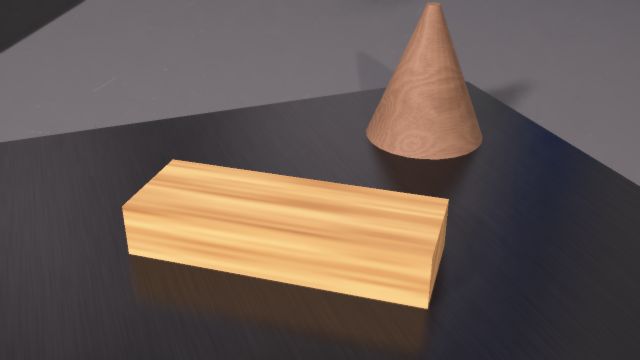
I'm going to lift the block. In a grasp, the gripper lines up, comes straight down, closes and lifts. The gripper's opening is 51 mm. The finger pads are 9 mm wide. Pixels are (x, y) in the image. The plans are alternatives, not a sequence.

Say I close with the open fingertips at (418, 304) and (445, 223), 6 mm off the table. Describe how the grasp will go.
It's held firmly, and lifts cleanly.

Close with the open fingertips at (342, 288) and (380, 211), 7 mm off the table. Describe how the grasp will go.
It's held firmly, and lifts cleanly.

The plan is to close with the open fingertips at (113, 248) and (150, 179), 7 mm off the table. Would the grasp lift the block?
No

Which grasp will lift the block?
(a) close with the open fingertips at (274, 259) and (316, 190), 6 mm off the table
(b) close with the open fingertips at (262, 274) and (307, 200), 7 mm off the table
(b)

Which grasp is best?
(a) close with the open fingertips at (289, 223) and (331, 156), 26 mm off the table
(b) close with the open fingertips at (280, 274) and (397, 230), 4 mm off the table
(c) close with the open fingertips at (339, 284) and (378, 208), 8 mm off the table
(c)

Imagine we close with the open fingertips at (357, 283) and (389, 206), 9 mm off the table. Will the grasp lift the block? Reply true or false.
true

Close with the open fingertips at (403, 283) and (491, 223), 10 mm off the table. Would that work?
No

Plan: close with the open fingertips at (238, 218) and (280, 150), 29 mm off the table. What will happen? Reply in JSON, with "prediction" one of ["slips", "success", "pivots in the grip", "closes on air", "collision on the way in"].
{"prediction": "closes on air"}

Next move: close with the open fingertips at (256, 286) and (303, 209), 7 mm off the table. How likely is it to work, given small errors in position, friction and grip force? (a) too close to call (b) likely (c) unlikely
a
